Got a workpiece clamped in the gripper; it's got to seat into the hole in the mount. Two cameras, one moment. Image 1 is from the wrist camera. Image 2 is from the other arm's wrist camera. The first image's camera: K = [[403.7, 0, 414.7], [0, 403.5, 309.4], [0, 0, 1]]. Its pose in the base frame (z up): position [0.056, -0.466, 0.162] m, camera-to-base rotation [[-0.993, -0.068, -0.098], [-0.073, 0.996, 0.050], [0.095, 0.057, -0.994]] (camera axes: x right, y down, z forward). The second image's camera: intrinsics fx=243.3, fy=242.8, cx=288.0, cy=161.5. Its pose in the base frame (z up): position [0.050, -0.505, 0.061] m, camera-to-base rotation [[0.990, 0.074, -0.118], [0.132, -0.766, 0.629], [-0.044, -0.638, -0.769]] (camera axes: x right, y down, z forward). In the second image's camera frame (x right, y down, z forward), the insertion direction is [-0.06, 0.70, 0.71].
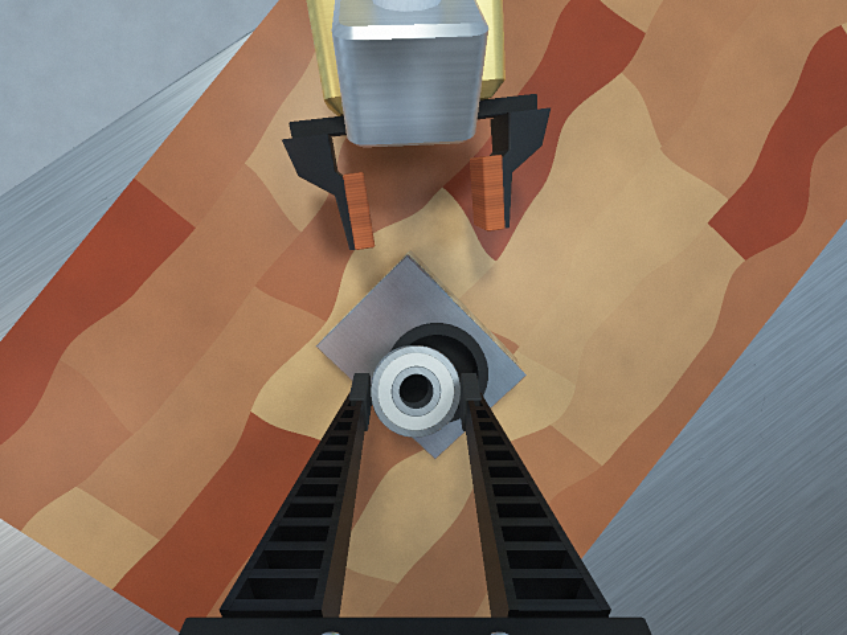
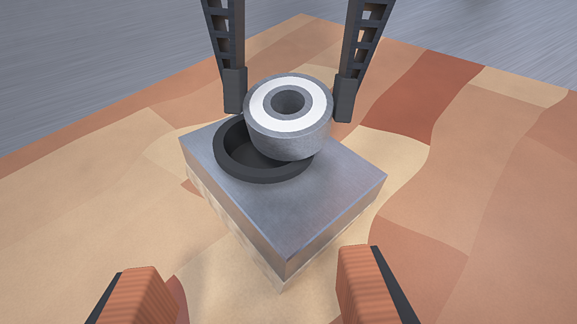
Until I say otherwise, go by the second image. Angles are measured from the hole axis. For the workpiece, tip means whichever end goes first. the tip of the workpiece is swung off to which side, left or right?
right
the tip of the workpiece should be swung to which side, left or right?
left
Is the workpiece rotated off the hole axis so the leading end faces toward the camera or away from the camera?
Away
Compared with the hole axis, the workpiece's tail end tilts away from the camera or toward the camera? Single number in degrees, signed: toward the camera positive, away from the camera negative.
13
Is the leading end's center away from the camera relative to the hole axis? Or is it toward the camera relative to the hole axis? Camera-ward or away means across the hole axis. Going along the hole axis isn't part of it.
Away
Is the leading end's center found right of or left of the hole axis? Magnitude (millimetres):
Right, 11.1 mm
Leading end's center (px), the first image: [412, 386]
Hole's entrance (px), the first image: [436, 375]
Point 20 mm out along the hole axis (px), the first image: [439, 390]
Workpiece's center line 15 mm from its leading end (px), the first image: [416, 391]
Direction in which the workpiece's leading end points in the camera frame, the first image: [-0.10, 0.07, 0.99]
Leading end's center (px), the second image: [289, 127]
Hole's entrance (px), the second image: [265, 139]
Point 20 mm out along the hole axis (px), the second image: [264, 101]
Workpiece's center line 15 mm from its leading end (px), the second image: [287, 103]
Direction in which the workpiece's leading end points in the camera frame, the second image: [0.06, 0.53, 0.84]
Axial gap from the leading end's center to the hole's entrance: 5.2 mm
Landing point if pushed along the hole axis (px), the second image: [289, 135]
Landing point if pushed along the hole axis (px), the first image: [412, 382]
